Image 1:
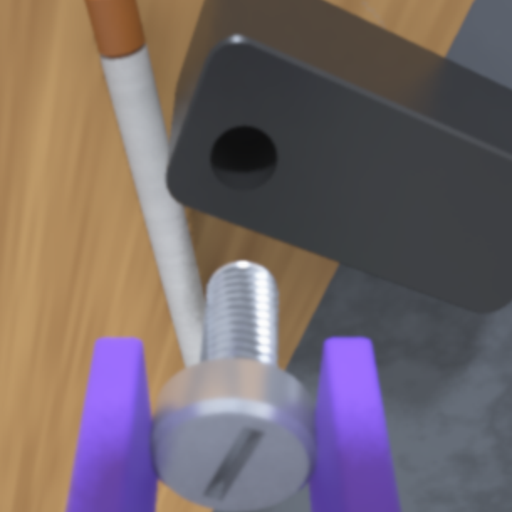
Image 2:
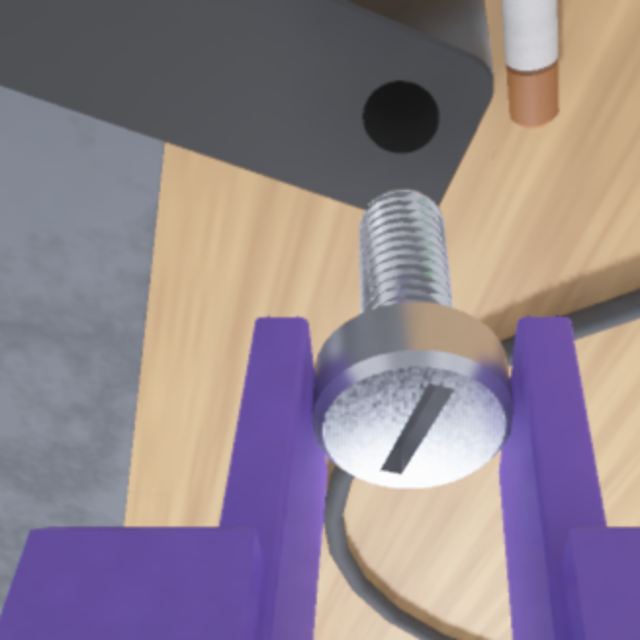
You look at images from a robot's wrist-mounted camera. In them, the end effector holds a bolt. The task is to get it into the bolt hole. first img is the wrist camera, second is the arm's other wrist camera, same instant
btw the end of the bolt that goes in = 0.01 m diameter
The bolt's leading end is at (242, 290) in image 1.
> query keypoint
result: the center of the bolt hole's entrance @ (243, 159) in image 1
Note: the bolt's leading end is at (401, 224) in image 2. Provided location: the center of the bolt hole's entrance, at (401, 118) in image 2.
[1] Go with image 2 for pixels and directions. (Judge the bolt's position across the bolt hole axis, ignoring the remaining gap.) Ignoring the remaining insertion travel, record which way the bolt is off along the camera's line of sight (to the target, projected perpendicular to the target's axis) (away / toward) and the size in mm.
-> Toward, 3.5 mm

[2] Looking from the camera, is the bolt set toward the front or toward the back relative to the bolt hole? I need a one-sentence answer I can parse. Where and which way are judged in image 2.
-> It is set toward the front.

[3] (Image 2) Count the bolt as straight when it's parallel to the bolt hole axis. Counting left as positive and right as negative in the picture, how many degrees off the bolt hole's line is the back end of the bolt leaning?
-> -3°

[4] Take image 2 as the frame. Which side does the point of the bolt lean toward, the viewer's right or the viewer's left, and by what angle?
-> The viewer's left, 3°

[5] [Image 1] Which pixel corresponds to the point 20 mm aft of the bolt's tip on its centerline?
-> (236, 390)

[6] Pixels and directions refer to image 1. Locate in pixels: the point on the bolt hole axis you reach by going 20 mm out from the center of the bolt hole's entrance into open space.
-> (245, 228)

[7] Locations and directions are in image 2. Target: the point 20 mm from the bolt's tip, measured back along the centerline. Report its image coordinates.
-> (408, 342)

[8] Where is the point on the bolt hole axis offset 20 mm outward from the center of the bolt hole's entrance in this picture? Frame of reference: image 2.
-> (399, 201)

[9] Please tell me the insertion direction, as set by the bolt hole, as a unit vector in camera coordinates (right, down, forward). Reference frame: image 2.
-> [0.00, -0.78, 0.62]

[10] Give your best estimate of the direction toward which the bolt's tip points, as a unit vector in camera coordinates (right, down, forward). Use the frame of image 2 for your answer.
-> [-0.05, -0.78, 0.62]

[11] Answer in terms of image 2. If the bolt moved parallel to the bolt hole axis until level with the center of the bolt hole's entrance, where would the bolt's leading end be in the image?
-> (403, 94)

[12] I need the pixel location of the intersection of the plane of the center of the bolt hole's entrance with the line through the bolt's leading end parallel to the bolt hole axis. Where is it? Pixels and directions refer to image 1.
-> (241, 179)
